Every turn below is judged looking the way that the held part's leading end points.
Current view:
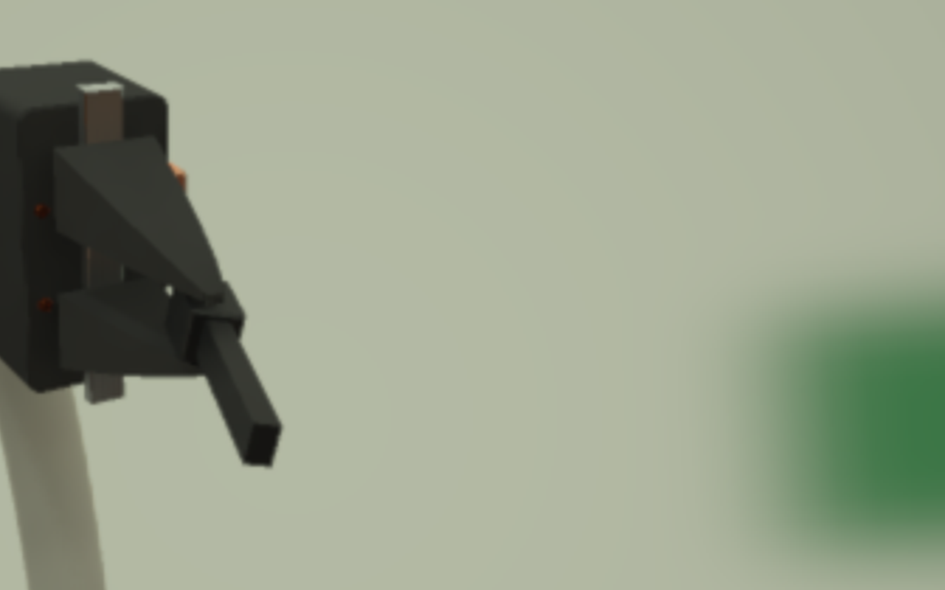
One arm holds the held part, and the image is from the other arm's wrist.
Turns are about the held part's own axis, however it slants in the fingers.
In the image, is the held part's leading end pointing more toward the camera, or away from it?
Toward
